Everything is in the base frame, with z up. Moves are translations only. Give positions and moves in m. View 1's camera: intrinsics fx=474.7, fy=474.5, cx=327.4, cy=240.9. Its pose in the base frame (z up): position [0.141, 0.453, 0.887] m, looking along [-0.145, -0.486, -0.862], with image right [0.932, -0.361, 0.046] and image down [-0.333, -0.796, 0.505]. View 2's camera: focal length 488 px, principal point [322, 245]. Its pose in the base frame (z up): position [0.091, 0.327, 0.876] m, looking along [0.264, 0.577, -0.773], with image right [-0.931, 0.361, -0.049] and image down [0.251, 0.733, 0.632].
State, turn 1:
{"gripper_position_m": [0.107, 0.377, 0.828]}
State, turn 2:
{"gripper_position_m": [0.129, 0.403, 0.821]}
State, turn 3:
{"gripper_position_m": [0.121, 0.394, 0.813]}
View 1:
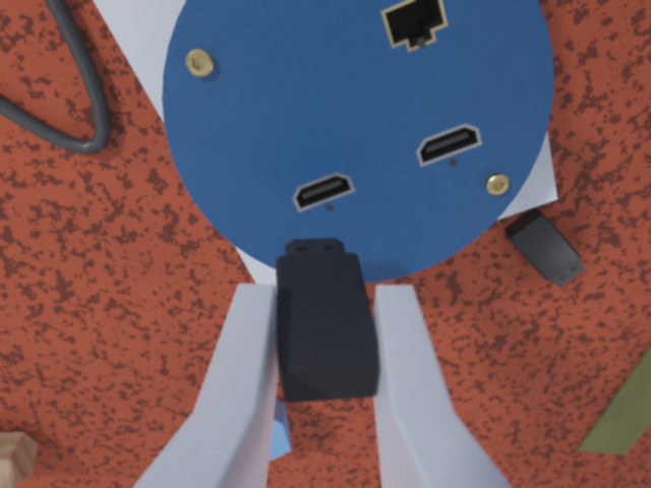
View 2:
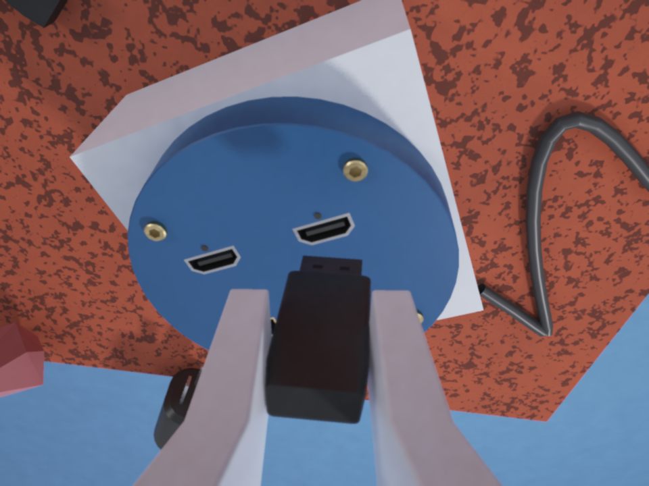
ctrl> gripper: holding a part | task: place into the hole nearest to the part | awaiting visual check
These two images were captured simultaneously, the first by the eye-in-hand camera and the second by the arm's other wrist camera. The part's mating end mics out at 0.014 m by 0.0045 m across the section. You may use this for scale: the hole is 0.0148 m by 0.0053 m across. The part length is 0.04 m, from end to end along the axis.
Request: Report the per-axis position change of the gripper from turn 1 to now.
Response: [0.014, 0.017, -0.015]
